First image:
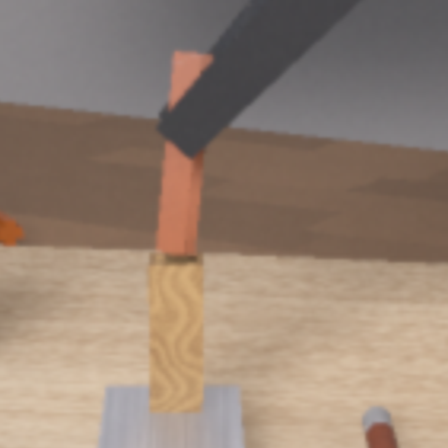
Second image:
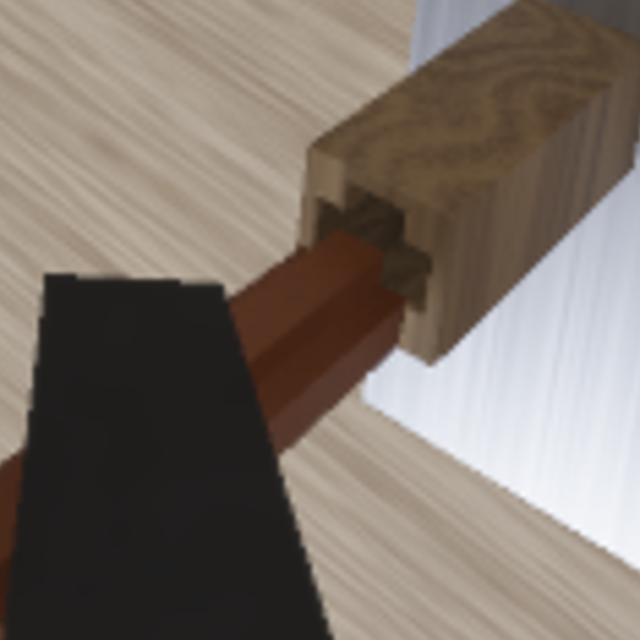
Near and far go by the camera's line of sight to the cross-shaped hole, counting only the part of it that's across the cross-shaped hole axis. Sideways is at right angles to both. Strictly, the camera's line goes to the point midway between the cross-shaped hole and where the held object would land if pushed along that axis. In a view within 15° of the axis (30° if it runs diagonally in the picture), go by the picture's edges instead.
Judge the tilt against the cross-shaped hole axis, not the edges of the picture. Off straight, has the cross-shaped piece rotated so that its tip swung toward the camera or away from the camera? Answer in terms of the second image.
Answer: Away from the camera
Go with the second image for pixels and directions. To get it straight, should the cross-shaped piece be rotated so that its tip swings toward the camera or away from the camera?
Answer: Toward the camera
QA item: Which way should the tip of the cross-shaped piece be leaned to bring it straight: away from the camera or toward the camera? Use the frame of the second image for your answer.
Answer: The tip should be leaned 11° toward the camera.
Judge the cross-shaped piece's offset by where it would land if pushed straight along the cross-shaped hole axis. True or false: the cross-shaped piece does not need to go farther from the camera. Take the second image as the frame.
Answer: True
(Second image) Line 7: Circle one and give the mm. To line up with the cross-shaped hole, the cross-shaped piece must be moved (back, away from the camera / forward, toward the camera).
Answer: Forward, toward the camera, 2.5 mm
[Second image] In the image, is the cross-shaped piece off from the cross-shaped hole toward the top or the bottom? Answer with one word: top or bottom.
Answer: bottom
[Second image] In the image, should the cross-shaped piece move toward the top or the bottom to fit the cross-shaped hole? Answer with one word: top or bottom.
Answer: top
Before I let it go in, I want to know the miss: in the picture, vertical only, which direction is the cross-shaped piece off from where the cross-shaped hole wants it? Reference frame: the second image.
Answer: Down
